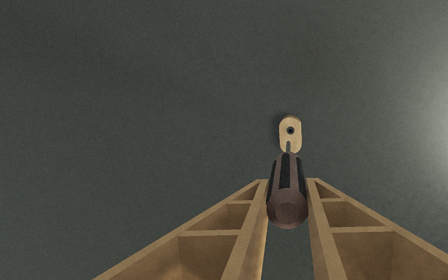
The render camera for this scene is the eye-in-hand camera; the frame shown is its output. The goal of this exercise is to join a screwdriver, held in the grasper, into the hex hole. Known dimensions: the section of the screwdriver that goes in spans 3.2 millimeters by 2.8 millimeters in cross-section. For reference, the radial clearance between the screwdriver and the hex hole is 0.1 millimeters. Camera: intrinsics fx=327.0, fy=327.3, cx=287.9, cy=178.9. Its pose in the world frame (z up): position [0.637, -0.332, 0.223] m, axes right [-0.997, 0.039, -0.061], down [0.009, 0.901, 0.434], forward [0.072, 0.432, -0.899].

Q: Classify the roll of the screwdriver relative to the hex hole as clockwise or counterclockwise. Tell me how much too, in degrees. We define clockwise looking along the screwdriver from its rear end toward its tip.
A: Can't tell exactly from this view: somewhere between 27° clockwise and 30° counterclockwise. I'd look again from closer, or from another side.

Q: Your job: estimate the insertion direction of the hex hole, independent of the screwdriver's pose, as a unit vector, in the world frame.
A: [0.00, 0.00, -1.00]

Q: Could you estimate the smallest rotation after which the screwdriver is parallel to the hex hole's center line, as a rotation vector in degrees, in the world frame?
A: [-9, 4, 0]

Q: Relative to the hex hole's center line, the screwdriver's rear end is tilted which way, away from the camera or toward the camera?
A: Toward

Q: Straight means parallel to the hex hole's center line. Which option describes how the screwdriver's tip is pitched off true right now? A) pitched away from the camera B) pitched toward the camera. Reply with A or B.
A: A
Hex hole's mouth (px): [290, 130]
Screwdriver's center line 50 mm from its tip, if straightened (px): [282, 173]

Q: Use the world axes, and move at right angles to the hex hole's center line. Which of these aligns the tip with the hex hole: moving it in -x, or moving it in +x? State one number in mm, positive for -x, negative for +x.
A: 0.0

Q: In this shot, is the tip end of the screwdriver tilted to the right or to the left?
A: It's tilted to the left.
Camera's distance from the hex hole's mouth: 24.9 cm

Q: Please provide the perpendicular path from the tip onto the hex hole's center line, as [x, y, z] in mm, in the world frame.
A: [0.0, -0.1, 0.0]
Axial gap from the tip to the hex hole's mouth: 26.9 mm
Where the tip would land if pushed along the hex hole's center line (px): [290, 131]
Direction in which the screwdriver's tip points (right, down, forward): [0.00, -0.28, 0.96]
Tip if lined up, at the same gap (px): [288, 142]
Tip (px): [288, 142]
